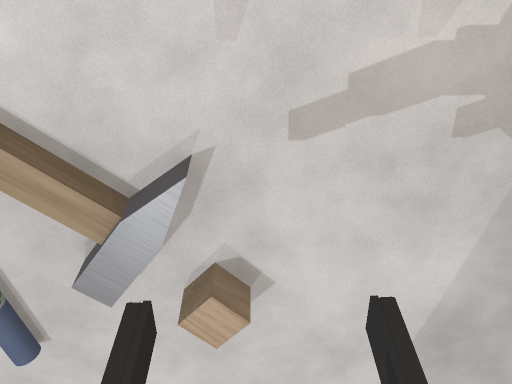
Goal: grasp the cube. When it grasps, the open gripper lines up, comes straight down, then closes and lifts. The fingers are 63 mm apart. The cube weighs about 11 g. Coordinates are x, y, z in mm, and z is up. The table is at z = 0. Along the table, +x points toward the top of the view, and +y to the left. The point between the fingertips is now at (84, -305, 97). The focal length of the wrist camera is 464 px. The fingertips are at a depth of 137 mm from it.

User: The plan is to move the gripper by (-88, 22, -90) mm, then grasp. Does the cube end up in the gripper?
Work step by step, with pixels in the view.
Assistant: Open fingertips: (160, 310) and (273, 308)
Their height above the table: 7 mm
Way in: clear.
The fingers overlap it by 20 mm from their tips.
They meet a corner or a slope.
That's too steep for friction to hold.
Answer: No.
